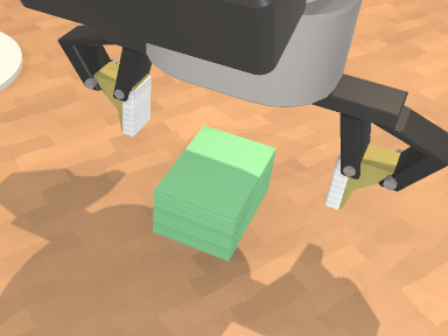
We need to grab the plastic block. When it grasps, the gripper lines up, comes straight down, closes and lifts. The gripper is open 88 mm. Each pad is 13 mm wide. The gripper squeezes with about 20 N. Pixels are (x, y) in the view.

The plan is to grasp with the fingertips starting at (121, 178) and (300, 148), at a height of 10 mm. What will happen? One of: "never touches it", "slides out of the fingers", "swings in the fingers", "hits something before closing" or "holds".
slides out of the fingers
